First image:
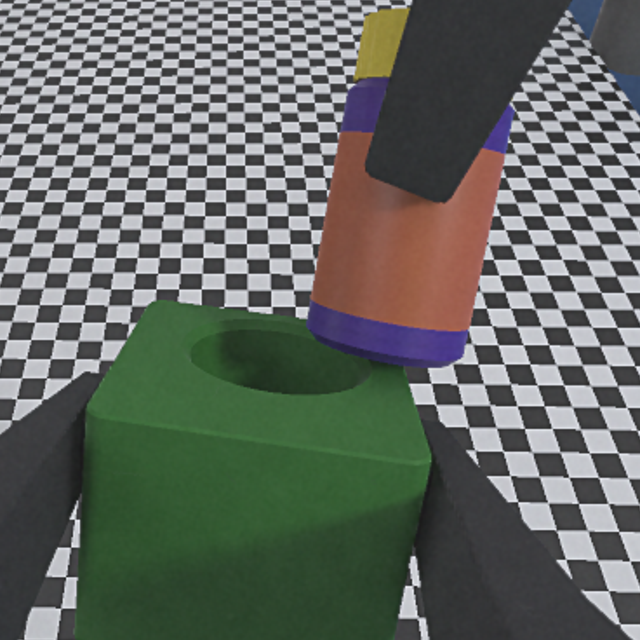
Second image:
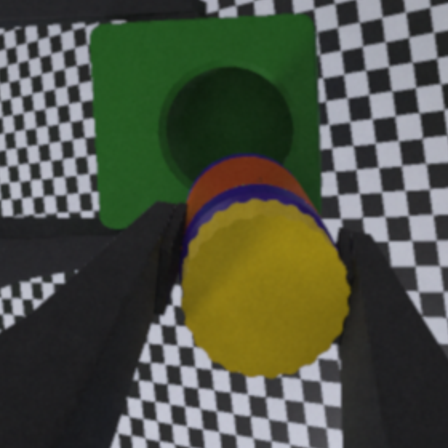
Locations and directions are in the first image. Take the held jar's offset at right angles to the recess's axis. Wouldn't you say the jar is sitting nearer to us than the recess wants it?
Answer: No
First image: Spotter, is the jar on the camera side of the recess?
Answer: No
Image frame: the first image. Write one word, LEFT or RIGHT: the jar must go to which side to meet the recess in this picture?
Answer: LEFT
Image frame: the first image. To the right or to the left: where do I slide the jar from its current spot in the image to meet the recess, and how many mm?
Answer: To the left, 20.5 mm
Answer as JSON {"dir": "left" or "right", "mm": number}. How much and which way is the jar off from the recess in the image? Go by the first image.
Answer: {"dir": "right", "mm": 20.5}
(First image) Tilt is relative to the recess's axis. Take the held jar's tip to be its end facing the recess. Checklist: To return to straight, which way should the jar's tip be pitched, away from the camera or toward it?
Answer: The tip should be pitched 9.8° away from the camera.
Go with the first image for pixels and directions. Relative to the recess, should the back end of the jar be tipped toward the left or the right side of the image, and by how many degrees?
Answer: Toward the left side, 1.5 degrees
